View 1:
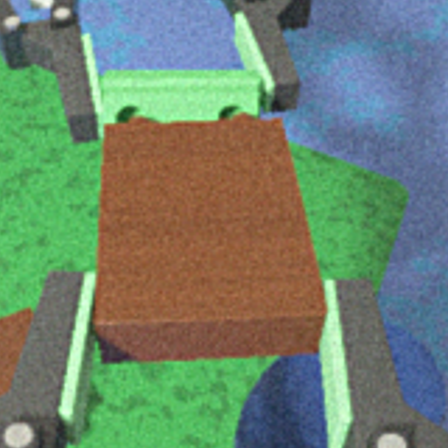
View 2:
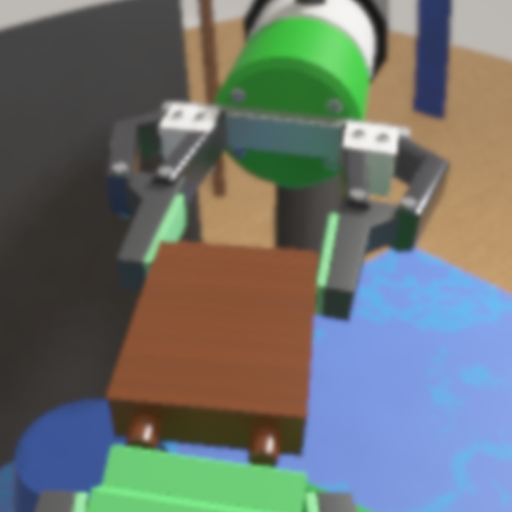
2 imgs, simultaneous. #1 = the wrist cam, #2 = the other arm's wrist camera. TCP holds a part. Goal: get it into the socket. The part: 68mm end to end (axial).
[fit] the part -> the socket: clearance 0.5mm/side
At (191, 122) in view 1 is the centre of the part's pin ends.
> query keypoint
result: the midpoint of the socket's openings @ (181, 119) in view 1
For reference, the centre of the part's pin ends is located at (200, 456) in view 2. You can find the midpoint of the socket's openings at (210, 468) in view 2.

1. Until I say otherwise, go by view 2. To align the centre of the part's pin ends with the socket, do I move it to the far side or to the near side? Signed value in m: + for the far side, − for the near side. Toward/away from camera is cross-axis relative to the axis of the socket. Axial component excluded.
0.000
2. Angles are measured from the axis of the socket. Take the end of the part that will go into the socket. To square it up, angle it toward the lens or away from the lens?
Away from the lens
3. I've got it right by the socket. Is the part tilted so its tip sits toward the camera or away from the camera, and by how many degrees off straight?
Tip toward the camera, 21°
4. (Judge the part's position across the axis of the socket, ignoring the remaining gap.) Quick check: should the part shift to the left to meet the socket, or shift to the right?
It should shift to the right.
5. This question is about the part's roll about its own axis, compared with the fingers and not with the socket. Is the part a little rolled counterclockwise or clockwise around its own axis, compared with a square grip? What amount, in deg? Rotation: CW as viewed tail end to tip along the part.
0°
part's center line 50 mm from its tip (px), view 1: (205, 270)
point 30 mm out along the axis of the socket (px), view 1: (180, 157)
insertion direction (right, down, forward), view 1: [-0.01, -0.37, 0.93]
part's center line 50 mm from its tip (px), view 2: (230, 304)
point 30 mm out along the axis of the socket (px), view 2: (234, 340)
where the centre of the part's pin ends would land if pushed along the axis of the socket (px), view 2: (198, 466)
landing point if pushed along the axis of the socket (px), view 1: (191, 120)
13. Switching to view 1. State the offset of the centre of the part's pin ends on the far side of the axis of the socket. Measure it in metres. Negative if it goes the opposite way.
0.000
